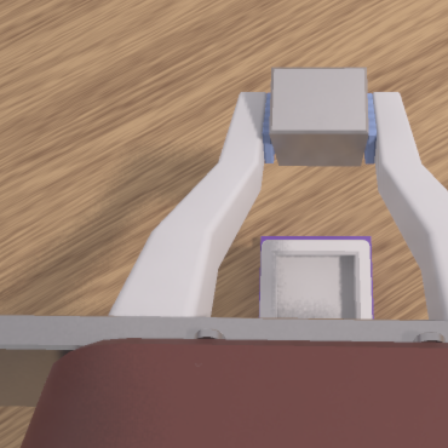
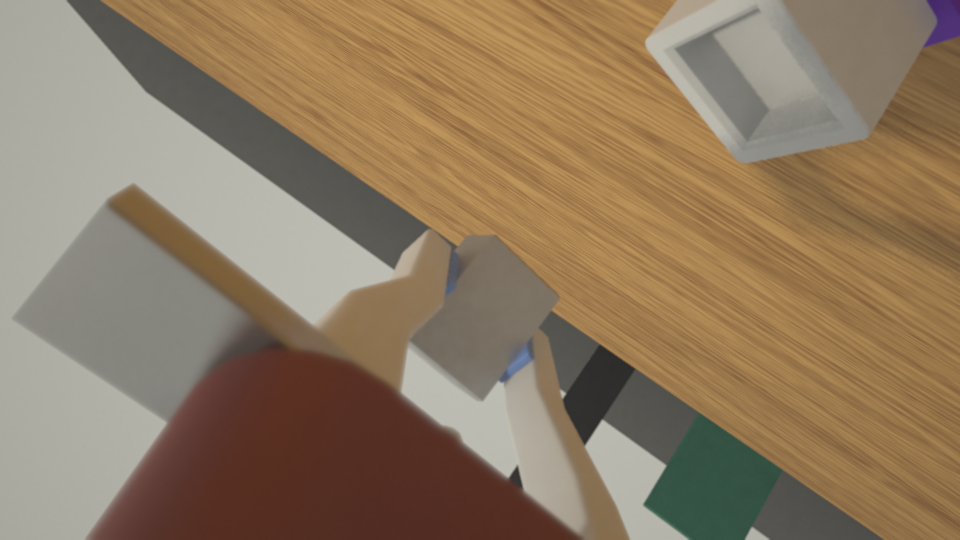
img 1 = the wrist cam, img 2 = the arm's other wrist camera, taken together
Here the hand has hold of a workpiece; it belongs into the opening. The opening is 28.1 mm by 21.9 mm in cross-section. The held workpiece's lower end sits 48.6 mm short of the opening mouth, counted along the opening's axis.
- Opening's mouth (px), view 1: [315, 287]
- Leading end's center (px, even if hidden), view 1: [319, 138]
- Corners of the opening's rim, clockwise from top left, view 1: [275, 254], [355, 254], [357, 321], [274, 321]
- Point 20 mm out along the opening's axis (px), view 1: [315, 288]
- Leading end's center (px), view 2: [514, 263]
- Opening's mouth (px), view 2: [748, 87]
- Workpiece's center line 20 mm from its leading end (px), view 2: [463, 327]
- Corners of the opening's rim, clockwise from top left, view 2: [670, 52], [754, 12], [834, 124], [744, 146]
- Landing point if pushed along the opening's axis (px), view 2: [619, 125]
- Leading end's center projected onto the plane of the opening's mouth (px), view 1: [319, 169]
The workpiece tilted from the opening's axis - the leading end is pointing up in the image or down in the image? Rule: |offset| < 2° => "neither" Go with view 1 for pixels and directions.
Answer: Down
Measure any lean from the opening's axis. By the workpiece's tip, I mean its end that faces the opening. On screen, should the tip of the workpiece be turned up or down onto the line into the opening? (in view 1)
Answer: up
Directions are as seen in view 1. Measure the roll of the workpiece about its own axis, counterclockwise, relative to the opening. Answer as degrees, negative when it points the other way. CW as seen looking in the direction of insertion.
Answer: 0
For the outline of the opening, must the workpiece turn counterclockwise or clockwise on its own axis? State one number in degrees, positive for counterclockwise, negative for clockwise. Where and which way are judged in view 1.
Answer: 0
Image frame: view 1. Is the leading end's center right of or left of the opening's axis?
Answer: Right
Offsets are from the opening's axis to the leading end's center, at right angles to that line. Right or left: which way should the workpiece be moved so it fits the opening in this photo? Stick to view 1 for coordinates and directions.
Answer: left
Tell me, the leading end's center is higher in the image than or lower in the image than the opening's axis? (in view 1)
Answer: Higher
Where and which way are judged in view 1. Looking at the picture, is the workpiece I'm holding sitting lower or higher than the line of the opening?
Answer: higher
